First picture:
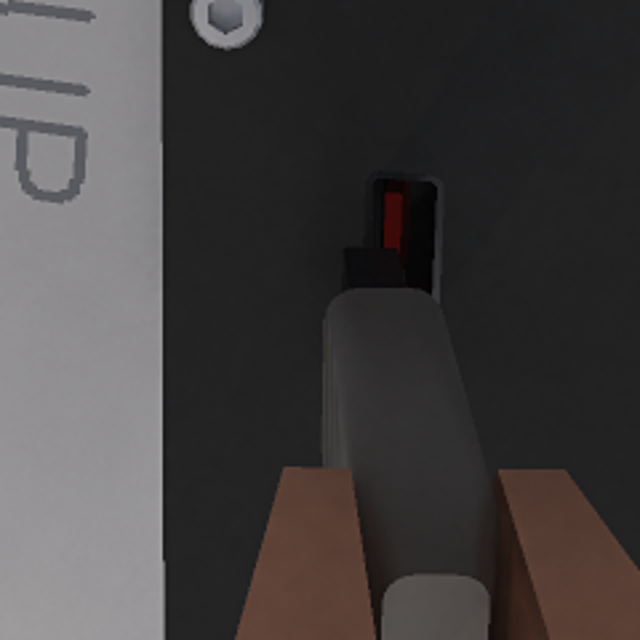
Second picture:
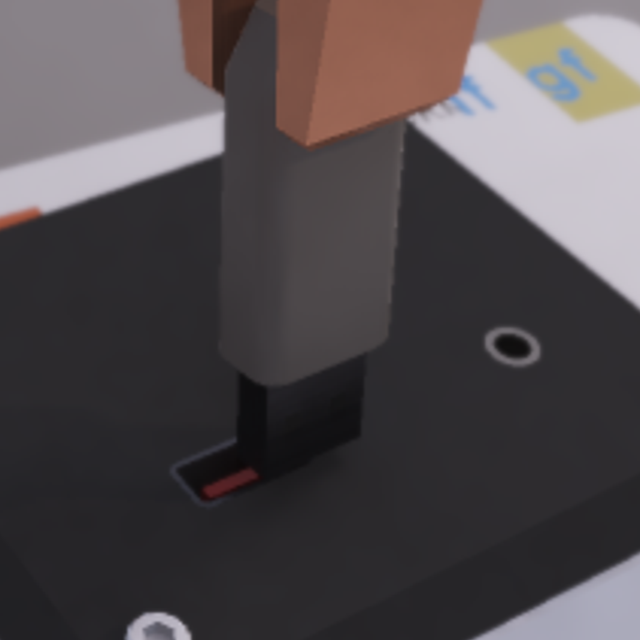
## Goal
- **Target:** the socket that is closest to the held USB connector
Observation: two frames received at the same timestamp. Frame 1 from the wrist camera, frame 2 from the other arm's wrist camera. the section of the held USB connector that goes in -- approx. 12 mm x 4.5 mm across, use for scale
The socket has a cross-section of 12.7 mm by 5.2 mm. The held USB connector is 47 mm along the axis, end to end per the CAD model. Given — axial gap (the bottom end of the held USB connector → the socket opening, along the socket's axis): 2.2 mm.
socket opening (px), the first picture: (402, 253)
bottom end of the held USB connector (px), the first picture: (368, 314)
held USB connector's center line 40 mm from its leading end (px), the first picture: (420, 587)
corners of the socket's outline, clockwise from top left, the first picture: (372, 177), (437, 181), (430, 326), (367, 321)
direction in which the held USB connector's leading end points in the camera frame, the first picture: [0.01, -0.31, 0.95]
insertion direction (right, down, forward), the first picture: [0.19, -0.30, 0.94]
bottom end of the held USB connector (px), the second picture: (298, 447)
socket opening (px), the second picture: (242, 464)
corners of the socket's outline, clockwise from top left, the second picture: (173, 469), (278, 425), (309, 458), (204, 505)
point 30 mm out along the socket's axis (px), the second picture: (284, 227)
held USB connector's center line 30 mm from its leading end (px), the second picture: (312, 178)
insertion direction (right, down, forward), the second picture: [-0.05, 0.76, 0.65]
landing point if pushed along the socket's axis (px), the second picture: (295, 463)
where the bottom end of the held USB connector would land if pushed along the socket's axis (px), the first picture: (370, 303)
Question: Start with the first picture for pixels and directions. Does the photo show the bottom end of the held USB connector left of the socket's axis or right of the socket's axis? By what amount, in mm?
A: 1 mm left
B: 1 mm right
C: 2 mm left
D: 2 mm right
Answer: C
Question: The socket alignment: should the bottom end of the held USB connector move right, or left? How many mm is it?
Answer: right, 2 mm
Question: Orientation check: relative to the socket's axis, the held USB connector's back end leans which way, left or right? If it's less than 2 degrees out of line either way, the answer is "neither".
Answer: right
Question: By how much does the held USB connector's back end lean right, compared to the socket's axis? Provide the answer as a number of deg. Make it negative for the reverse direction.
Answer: +9.9
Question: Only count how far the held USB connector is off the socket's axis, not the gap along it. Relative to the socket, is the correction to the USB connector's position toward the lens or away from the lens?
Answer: Toward the lens
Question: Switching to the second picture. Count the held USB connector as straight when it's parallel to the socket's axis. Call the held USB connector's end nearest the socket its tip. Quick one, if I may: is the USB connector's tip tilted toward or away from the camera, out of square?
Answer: Toward
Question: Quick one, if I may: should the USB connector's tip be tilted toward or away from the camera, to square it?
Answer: Away
